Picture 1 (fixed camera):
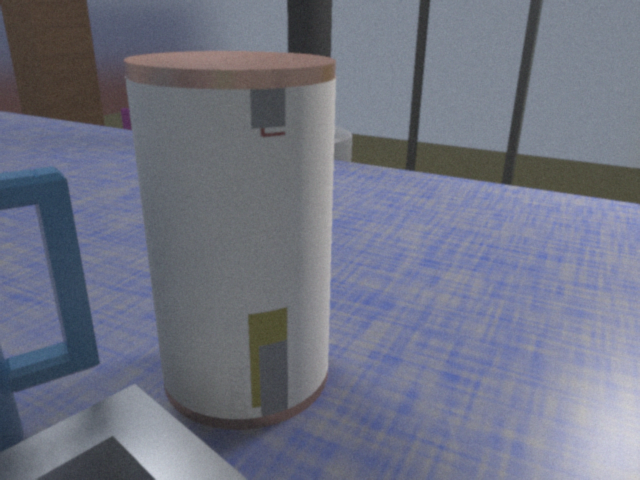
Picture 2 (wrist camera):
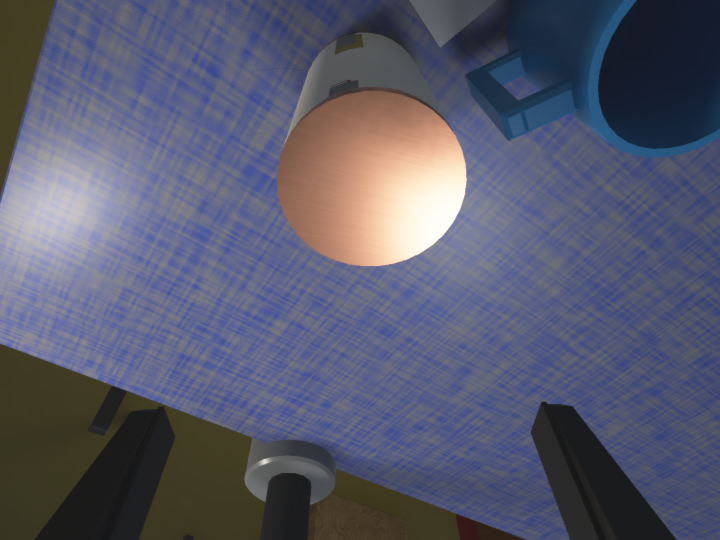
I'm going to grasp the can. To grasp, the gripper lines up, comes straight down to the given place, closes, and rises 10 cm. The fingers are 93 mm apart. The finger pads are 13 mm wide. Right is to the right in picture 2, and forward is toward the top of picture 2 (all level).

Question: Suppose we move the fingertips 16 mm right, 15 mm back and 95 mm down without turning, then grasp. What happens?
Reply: The fingers miss it, and close on air.
